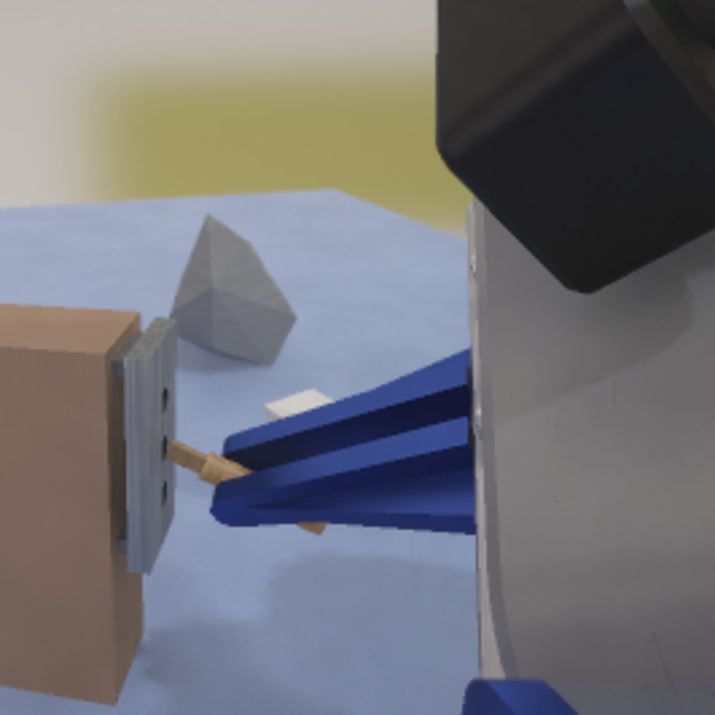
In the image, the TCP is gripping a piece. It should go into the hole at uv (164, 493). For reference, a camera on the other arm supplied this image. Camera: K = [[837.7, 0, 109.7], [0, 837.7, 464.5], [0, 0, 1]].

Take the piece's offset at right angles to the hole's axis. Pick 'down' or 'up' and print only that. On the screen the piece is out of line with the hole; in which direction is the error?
up
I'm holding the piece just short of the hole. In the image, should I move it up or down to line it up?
down
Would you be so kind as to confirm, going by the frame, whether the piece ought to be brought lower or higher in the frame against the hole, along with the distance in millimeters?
Lower, 9 mm
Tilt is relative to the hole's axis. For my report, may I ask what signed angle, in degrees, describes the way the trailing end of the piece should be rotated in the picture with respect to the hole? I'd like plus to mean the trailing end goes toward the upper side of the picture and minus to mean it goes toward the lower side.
+19°
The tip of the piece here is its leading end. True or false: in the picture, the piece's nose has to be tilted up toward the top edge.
False
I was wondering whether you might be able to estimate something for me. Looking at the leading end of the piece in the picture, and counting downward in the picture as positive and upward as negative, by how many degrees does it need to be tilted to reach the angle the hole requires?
+19°
